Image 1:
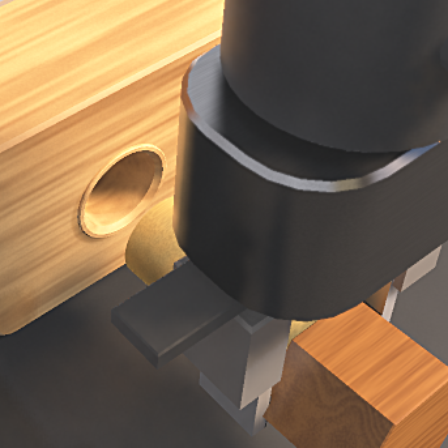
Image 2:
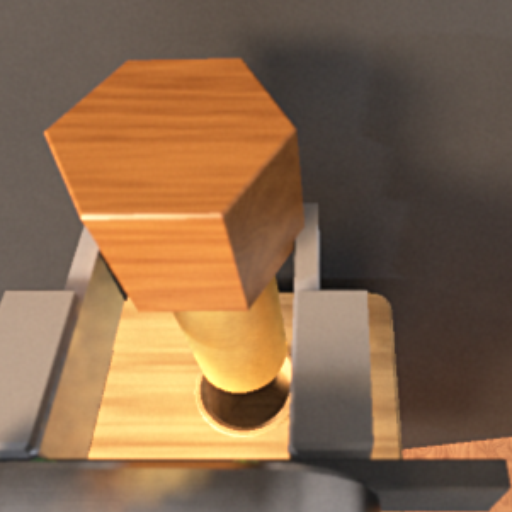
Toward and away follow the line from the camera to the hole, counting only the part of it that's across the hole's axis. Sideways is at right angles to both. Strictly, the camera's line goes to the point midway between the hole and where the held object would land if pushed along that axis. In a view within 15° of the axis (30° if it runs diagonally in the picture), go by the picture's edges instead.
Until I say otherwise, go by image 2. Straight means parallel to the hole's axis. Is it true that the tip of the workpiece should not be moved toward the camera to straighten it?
No

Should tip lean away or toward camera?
toward

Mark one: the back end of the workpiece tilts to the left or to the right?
left

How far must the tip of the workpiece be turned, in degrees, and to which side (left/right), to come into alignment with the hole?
2 degrees, left

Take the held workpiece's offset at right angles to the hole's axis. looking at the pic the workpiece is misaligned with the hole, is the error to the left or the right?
to the right

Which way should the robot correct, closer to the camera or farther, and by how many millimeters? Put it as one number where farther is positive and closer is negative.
-4.3 mm
